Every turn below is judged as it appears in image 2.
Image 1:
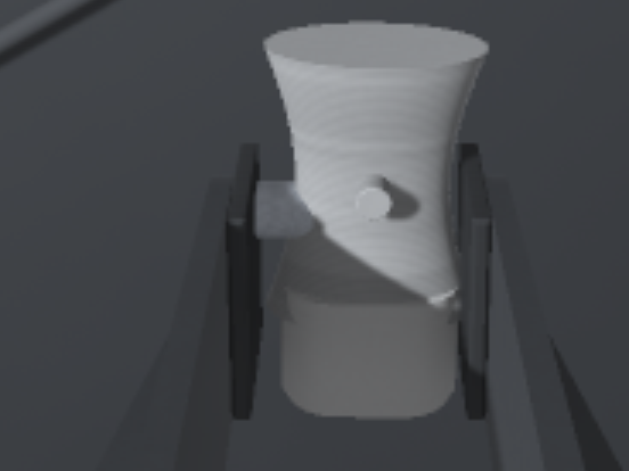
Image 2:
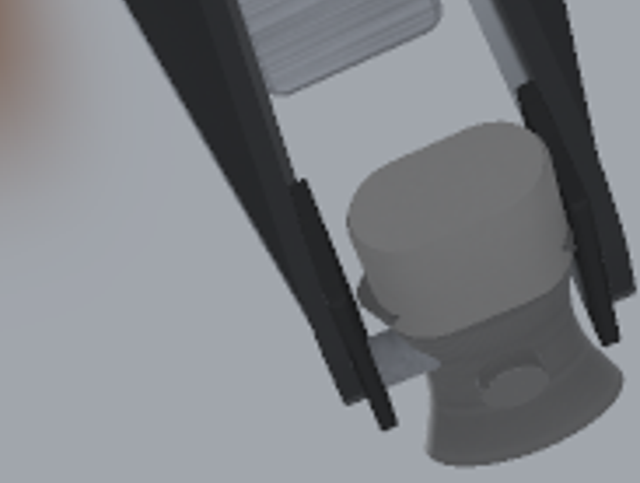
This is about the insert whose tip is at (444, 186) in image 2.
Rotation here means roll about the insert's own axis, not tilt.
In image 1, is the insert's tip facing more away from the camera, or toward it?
away
